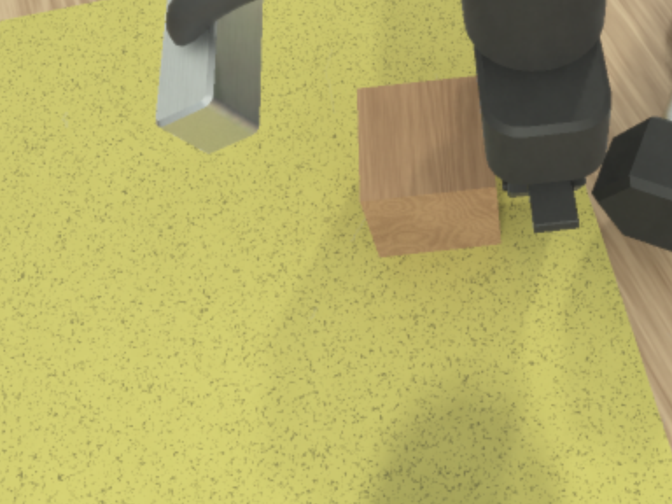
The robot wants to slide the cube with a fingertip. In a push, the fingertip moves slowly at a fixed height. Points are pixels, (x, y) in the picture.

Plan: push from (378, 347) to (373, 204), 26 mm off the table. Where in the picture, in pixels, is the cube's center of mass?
(430, 167)

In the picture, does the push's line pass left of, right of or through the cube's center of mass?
Left of it

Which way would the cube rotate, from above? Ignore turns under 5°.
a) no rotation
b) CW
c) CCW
b
